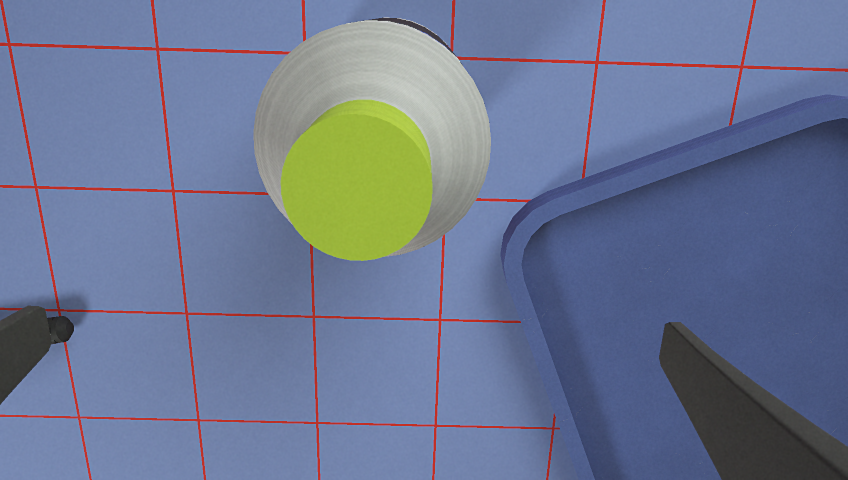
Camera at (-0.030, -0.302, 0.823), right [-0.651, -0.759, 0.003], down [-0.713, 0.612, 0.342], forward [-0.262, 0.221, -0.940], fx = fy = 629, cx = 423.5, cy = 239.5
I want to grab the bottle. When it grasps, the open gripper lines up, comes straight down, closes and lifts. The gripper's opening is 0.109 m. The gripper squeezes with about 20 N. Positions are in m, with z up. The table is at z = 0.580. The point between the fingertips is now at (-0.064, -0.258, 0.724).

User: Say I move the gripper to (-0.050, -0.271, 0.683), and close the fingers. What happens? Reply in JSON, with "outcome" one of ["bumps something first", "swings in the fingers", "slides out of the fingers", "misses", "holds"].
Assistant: {"outcome": "holds"}

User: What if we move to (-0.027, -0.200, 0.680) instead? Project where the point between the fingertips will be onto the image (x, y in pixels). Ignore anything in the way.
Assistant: (101, 285)

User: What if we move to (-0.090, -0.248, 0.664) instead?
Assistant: (415, 316)
